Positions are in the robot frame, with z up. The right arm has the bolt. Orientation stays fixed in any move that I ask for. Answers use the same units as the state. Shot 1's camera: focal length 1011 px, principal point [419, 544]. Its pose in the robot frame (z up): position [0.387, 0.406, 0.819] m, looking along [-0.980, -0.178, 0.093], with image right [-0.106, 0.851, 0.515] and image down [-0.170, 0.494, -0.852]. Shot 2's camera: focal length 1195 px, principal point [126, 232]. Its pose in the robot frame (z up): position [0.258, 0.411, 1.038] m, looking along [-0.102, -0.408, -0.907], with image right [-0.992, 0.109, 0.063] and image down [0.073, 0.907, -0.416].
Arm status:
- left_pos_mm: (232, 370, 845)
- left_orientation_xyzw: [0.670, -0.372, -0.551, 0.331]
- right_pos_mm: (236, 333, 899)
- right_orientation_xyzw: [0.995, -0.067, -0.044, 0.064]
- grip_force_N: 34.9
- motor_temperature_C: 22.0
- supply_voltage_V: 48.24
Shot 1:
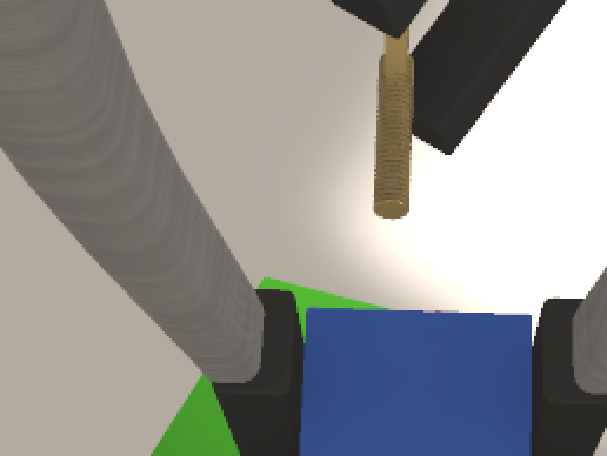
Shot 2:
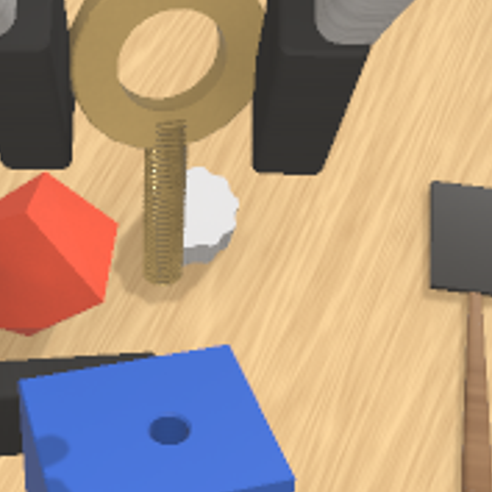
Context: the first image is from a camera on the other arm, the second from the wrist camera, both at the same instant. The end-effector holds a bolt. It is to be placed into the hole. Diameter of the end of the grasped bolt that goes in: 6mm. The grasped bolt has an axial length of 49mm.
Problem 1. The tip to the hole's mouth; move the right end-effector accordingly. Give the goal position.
(235, 351, 880)

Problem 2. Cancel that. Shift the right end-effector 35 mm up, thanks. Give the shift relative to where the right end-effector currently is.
(0, 0, 35)
